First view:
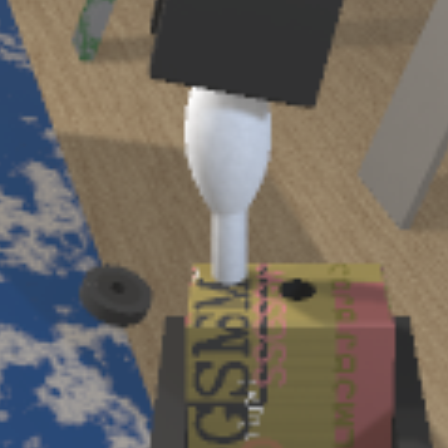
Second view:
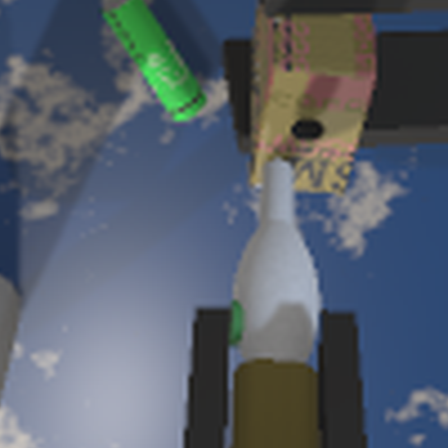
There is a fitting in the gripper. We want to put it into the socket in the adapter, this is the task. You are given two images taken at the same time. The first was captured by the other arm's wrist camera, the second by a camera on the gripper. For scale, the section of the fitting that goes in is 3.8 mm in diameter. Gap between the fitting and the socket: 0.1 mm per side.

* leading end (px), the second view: [277, 169]
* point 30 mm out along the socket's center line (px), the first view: [299, 31]
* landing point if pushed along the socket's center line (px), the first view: [229, 276]
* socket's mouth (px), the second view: [308, 129]
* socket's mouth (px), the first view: [297, 289]
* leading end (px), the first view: [229, 274]
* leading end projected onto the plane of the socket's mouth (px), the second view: [277, 168]
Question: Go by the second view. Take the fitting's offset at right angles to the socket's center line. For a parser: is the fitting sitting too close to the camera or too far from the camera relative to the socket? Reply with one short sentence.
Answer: It is too far from the camera.
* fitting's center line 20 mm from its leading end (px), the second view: [275, 323]
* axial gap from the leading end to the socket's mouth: 0.1 mm
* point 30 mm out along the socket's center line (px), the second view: [311, 377]
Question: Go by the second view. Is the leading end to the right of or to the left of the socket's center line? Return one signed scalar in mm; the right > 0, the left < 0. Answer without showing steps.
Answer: -3.7
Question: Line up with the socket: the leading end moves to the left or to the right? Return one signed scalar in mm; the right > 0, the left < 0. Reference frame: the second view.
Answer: 3.7
